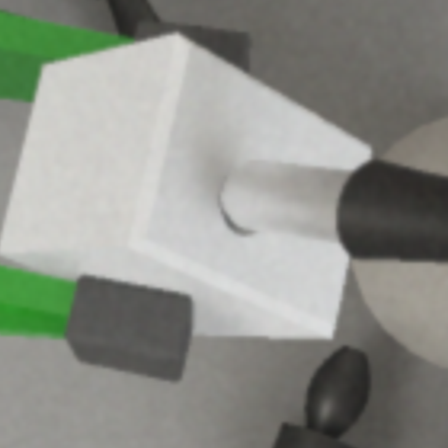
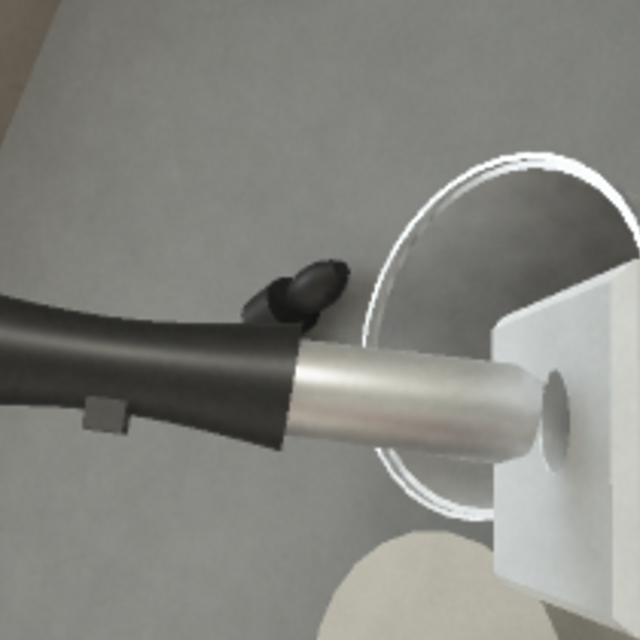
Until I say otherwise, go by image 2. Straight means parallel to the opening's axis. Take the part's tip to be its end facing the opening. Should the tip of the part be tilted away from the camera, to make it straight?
Yes
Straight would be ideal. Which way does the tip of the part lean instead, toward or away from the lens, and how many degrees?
Toward the lens, 3°
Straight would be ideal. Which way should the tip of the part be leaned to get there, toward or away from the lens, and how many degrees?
Away from the lens, 3°
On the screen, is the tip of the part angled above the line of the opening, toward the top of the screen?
No
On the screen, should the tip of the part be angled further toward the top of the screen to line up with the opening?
Yes
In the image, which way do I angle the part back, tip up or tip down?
Tip up
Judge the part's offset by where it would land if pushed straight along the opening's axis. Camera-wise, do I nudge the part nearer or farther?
farther
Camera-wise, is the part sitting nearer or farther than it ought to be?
nearer
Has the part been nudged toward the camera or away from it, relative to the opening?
Toward it
